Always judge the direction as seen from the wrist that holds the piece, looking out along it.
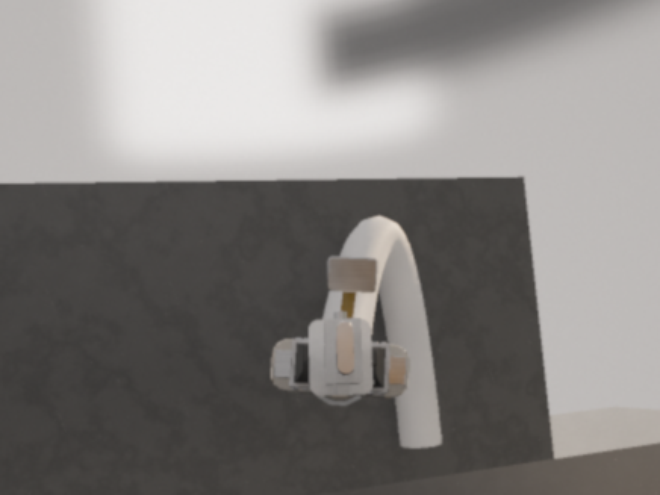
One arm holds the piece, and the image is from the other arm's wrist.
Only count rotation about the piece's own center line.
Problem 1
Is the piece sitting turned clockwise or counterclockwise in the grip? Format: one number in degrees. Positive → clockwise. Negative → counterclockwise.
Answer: 5

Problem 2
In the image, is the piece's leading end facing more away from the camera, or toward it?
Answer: Toward

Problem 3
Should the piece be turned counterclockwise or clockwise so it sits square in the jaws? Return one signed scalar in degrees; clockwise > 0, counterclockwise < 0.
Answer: -5
